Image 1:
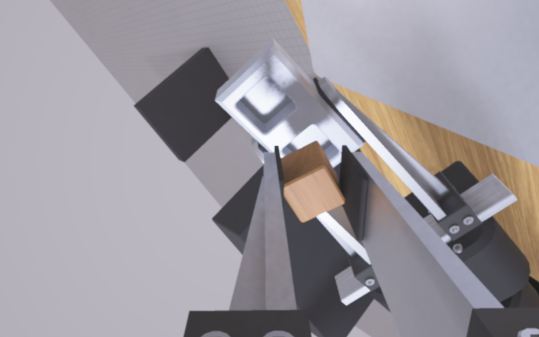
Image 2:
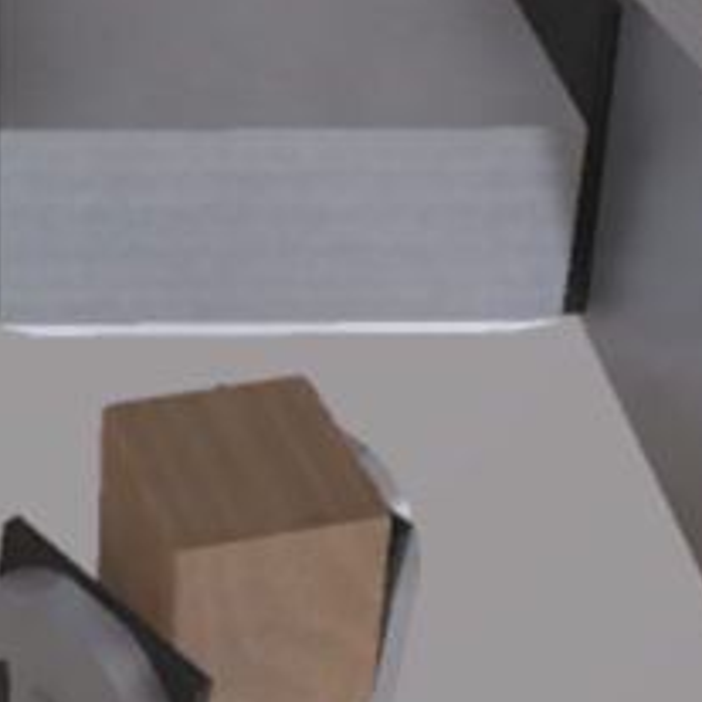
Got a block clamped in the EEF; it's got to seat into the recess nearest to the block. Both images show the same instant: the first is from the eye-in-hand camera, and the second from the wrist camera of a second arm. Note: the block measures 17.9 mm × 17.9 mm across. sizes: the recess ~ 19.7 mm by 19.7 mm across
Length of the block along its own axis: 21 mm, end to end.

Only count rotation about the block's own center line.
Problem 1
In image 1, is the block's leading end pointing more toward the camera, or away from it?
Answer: away
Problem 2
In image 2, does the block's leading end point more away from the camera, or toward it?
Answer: toward
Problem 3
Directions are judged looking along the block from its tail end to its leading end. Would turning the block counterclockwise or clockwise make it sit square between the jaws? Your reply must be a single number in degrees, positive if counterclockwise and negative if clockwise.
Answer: -30
